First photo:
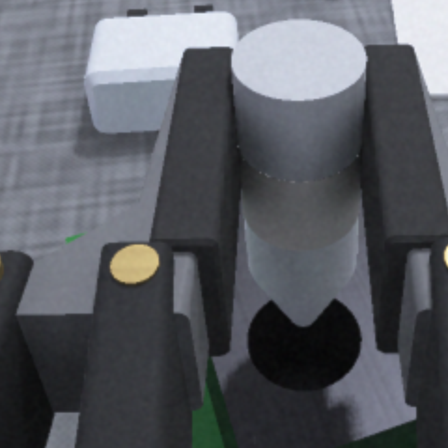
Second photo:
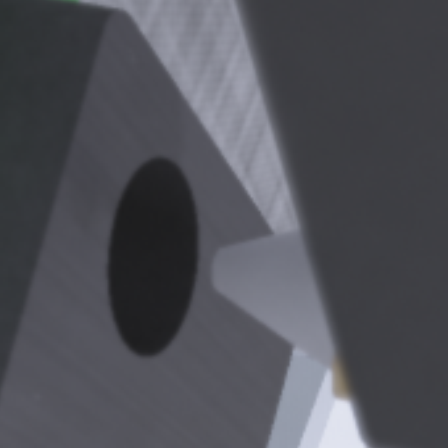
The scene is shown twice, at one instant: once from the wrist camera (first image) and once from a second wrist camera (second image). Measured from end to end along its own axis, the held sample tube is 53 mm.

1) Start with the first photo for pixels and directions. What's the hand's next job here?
It's lined up and straight, so guide it straight in.
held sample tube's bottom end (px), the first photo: (303, 315)
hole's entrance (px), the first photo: (304, 337)
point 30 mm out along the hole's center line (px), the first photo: (302, 220)
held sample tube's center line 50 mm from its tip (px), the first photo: (299, 78)
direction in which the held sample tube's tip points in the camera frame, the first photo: [0.01, 0.79, 0.61]
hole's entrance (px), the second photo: (156, 259)
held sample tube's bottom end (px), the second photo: (220, 269)
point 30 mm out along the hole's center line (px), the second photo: (436, 318)
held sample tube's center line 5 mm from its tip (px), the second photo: (267, 278)
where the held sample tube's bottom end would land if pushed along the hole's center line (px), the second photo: (155, 255)
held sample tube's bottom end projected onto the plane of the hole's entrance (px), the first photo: (303, 340)
